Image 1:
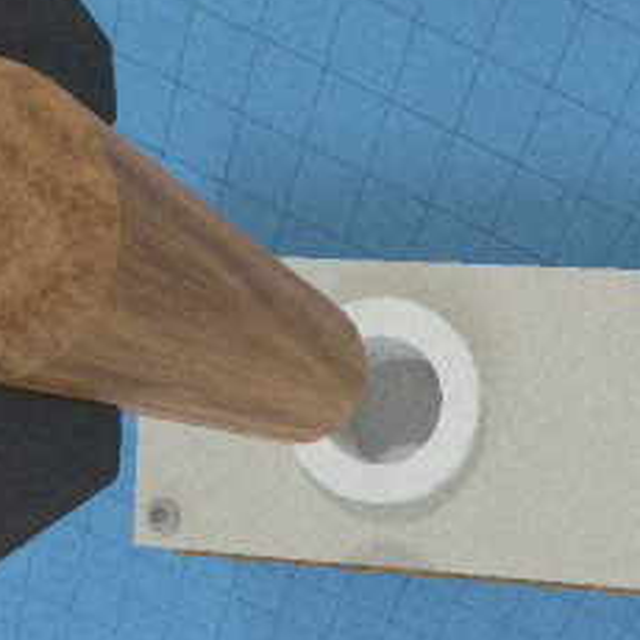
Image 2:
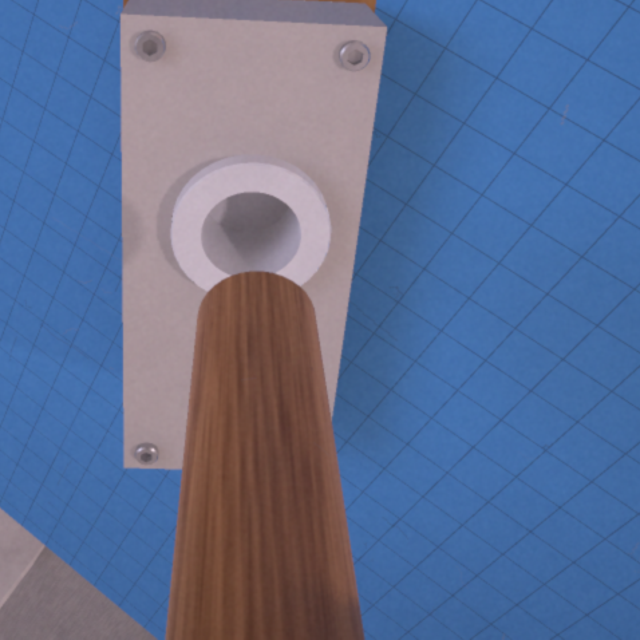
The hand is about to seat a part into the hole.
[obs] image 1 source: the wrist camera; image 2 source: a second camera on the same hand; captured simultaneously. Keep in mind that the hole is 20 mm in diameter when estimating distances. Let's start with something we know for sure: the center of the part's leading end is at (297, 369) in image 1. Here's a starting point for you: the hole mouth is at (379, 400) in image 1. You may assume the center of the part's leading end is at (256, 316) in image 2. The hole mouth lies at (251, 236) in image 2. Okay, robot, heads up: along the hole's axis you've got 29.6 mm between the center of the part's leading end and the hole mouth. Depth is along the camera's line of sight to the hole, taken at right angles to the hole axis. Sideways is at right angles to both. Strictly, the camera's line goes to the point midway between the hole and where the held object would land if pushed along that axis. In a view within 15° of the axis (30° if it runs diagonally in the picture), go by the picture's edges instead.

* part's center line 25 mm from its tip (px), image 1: (215, 332)
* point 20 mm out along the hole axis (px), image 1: (345, 379)
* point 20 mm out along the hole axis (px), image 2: (255, 297)
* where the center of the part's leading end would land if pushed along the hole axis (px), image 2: (249, 221)
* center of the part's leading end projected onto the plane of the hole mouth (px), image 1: (357, 403)
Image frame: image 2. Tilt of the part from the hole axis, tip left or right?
right
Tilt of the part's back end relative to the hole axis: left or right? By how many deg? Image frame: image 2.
1.8° left
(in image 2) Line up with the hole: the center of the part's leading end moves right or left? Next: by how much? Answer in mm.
0 mm
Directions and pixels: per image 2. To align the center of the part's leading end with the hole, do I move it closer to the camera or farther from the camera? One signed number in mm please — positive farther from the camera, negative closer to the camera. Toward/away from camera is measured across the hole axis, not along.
+3
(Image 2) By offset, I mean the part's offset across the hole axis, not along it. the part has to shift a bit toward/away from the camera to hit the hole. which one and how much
away, 3 mm
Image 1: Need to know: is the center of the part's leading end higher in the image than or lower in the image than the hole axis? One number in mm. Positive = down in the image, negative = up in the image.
+2
